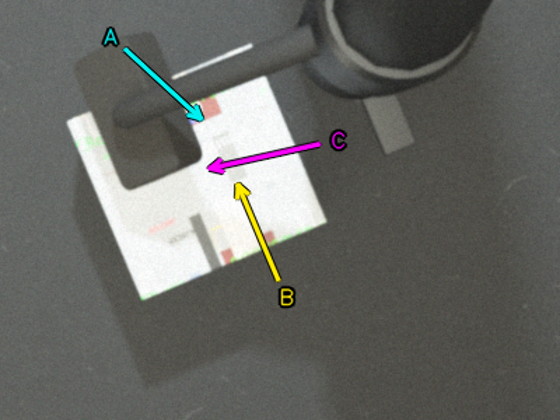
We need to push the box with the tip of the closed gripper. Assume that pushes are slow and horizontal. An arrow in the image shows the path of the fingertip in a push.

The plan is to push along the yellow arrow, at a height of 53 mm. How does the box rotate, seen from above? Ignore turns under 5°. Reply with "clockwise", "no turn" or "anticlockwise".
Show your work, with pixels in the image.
The push goes from (278, 279) to (238, 185).
In the image, it goes mostly up.
The center of mass is at (197, 171).
The push's line passes right of the center of mass.
Pushing up, right of the center of mass, turns it counterclockwise.
Answer: anticlockwise
